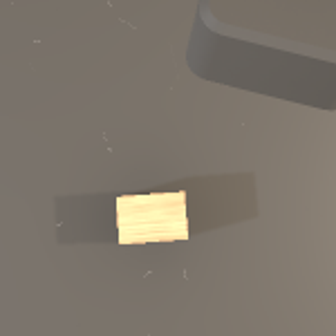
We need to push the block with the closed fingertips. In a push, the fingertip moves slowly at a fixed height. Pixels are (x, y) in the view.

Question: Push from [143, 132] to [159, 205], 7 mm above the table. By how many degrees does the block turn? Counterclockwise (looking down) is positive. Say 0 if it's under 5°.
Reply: -22

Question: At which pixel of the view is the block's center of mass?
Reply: [151, 217]

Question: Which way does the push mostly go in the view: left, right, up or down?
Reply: down
